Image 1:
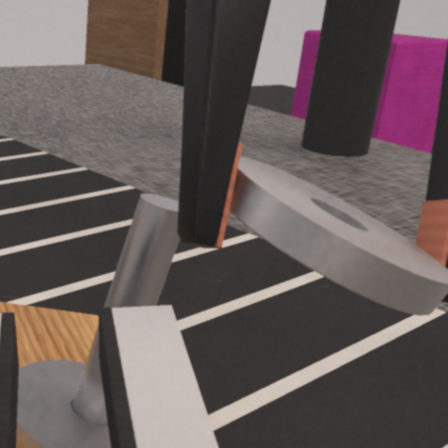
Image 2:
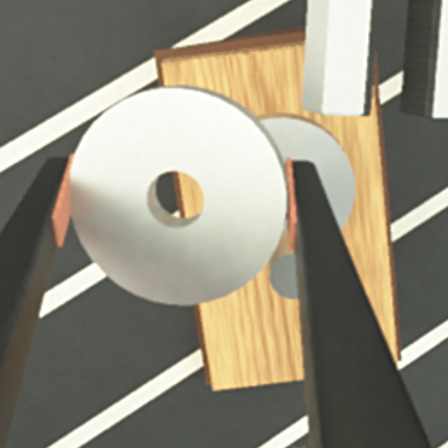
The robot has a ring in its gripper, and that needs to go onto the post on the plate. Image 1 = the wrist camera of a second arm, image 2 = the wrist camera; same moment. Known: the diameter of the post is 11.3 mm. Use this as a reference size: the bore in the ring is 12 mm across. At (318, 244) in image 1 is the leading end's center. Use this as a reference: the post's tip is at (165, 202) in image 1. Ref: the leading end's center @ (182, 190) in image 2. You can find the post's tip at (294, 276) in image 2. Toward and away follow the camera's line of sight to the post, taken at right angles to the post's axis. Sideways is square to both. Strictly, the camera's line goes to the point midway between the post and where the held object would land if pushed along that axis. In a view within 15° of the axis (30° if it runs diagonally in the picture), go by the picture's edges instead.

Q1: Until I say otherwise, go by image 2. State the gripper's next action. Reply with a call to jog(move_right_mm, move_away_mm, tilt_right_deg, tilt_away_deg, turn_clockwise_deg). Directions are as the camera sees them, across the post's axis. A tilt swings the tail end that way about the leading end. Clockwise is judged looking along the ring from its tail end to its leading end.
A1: jog(23.9, 22.6, 9, 5, 0)

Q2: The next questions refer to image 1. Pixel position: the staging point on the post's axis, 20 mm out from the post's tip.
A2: (194, 114)

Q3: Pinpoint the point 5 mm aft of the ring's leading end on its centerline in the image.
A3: (333, 223)

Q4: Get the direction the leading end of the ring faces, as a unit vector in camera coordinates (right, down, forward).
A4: [-0.42, 0.84, 0.34]

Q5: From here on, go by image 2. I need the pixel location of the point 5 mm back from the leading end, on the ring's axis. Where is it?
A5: (177, 196)

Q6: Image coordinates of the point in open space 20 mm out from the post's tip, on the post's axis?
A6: (302, 323)

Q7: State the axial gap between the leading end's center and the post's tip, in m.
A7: 0.0041

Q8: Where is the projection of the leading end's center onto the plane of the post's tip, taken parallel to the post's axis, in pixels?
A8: (184, 183)

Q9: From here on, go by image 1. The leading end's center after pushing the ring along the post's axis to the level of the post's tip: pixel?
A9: (310, 263)
